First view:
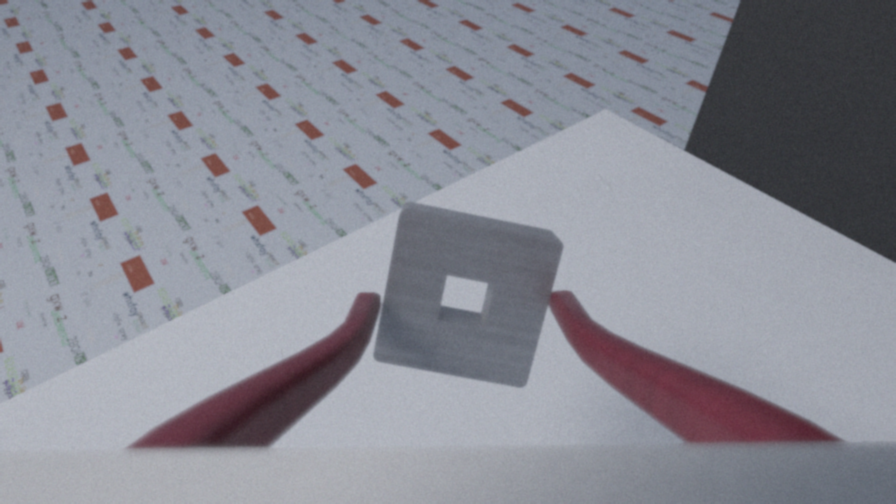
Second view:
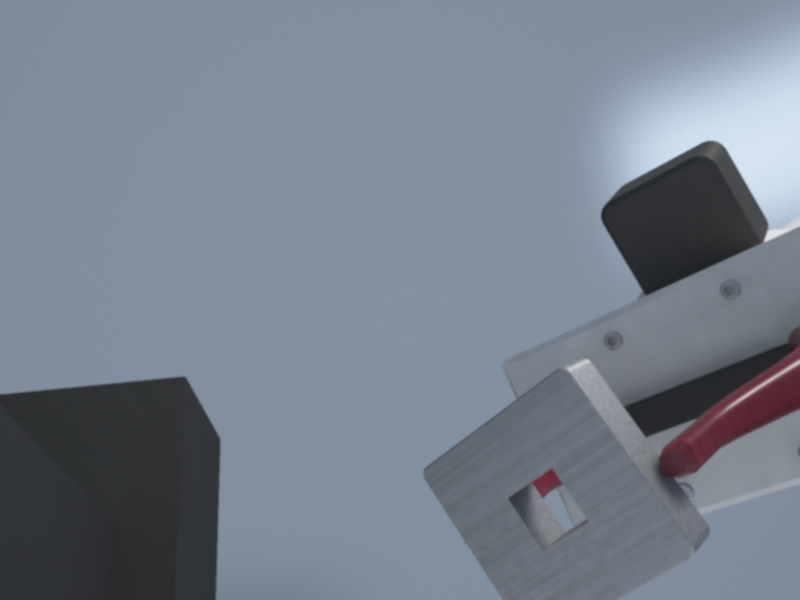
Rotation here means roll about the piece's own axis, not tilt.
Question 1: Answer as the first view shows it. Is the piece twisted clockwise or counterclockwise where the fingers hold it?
clockwise
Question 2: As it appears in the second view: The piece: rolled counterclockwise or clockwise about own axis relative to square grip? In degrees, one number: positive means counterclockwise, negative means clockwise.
+12
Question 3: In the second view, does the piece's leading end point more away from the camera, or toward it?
toward
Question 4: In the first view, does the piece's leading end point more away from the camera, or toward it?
away
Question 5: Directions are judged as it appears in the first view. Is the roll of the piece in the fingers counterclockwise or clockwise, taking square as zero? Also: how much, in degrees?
12 degrees clockwise
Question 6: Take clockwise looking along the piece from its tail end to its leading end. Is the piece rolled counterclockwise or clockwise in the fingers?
clockwise
